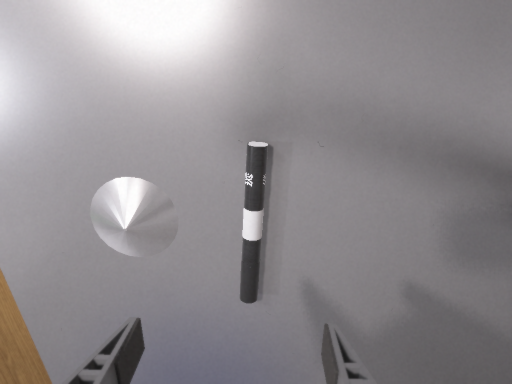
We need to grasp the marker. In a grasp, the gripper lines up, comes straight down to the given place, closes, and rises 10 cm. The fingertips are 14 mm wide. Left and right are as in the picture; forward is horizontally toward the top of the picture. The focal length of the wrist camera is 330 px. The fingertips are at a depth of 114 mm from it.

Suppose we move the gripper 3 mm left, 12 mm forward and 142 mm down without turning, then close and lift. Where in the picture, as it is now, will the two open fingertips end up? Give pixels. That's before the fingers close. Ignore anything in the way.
(204, 173) and (288, 175)

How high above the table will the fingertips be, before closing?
20 mm

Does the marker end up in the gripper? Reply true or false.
false
